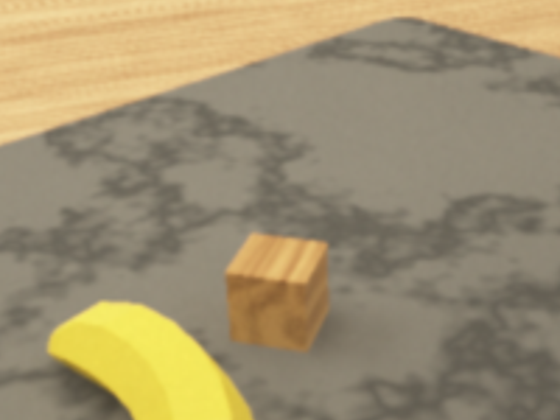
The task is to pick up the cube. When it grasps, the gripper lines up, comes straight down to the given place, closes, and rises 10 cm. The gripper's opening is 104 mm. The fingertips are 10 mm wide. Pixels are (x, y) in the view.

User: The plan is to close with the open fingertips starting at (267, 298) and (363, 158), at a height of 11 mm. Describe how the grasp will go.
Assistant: A finger hits the cube on the way in.
